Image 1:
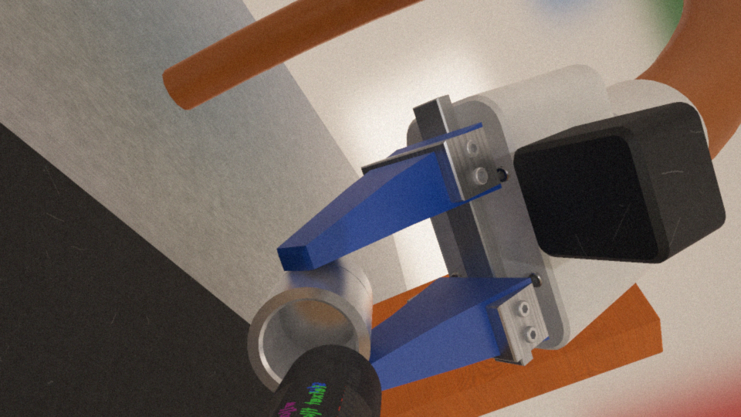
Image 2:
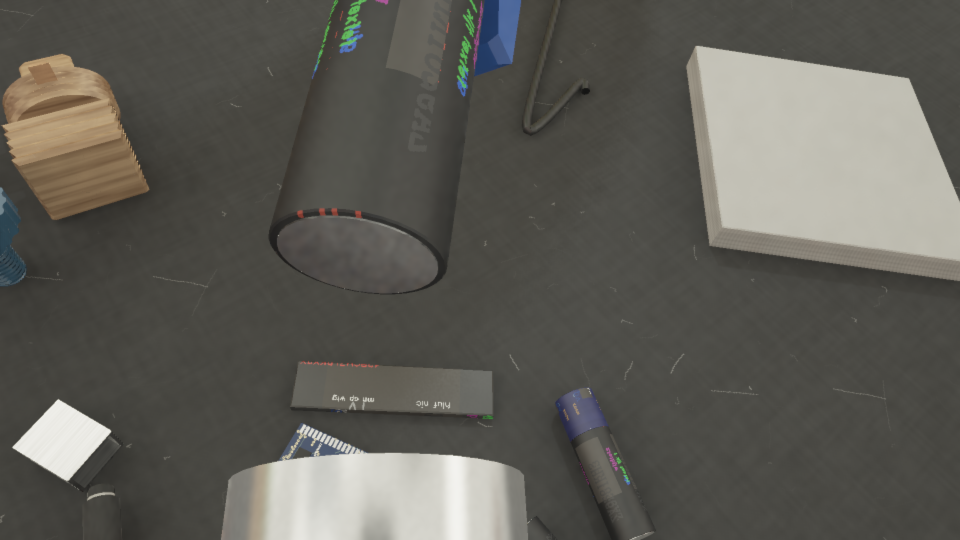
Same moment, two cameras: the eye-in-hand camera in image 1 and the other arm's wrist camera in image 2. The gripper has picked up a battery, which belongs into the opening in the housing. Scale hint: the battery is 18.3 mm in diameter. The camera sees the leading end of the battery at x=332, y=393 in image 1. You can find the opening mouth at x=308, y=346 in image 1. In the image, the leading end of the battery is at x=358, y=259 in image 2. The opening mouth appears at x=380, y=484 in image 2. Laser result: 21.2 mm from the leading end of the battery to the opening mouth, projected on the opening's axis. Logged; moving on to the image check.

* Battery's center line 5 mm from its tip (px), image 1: x=328, y=403
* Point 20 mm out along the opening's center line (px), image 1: x=293, y=391
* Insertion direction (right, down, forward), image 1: [0.02, -0.16, 0.99]
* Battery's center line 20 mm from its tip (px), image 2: x=390, y=107
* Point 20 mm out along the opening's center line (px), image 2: x=385, y=298
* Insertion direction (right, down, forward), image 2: [0.04, 0.89, -0.46]
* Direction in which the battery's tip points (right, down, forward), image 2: [-0.10, 0.89, -0.44]
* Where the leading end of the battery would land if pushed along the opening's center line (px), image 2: x=347, y=471
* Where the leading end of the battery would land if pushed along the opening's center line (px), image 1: x=341, y=344
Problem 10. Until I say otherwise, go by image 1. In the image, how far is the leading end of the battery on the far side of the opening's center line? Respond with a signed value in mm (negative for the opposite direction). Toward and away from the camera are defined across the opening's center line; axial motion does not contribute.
-2.4
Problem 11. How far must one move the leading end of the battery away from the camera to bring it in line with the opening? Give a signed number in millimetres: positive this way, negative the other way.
+2.4
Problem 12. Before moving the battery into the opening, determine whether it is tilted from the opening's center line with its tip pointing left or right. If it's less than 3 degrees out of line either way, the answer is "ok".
Right
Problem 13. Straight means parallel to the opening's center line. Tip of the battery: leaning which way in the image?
Right
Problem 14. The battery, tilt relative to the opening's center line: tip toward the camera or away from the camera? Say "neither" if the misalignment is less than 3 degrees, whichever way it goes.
Away
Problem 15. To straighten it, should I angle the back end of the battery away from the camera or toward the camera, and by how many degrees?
Away from the camera, 7 degrees
